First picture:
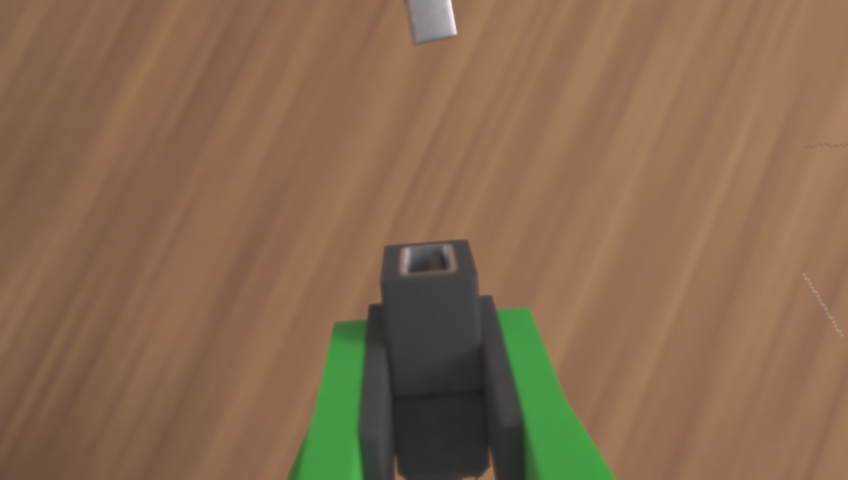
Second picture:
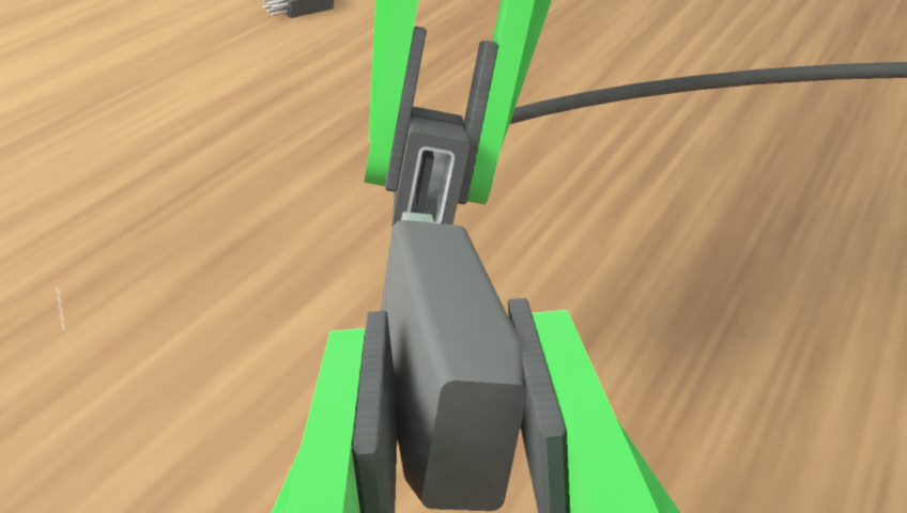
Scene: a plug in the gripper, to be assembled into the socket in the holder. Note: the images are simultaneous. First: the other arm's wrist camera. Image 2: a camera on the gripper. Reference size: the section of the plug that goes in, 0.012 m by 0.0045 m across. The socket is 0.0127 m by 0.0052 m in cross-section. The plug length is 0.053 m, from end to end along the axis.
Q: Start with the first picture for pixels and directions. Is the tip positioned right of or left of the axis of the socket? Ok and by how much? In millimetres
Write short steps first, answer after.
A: Tip at (433, 41), socket at (427, 259)
Gap along the axis ≈ 24.8 mm
Pushed straight in, it lands at (448, 250)
Its miss has a component of 21.9 px right
Scale that way ≈ 8.38 px/mm
Offset = 21.9 / 8.38 = 2.6 mm
Answer: right, 2.6 mm

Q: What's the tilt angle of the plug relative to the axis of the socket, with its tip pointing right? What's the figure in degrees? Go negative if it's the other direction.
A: 7

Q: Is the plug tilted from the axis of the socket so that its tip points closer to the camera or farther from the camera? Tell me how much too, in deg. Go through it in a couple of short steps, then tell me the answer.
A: If it were straight, the plug would be seen about 90° from end-on
It's seen about 91° from end-on
Its tail end leans 91 - 90 = 1° farther from the camera, so its tip points closer to the camera
Answer: closer, 1°

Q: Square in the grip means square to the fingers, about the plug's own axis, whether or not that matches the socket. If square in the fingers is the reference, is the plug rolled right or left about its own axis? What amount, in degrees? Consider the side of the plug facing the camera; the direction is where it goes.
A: left, 14°

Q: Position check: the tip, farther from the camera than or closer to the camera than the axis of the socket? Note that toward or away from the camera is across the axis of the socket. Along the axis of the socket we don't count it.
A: farther

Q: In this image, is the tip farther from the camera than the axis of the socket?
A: yes
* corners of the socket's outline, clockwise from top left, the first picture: (405, 248), (447, 245), (451, 270), (404, 274)
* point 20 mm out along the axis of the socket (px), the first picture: (413, 86)
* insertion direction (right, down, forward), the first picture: [0.08, 0.97, 0.22]
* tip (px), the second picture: (411, 250)
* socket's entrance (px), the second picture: (430, 186)
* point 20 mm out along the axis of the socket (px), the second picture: (432, 222)
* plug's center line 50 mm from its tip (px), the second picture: (468, 431)
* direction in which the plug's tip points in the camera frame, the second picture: [-0.16, -0.37, 0.91]
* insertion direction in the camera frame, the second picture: [-0.04, -0.35, 0.94]
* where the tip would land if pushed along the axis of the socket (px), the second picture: (411, 202)

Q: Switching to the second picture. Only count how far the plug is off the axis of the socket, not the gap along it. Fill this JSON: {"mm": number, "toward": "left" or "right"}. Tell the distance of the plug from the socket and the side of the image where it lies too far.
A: {"mm": 3.3, "toward": "left"}

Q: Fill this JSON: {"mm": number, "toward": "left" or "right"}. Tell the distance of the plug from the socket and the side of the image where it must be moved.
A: {"mm": 3.3, "toward": "right"}
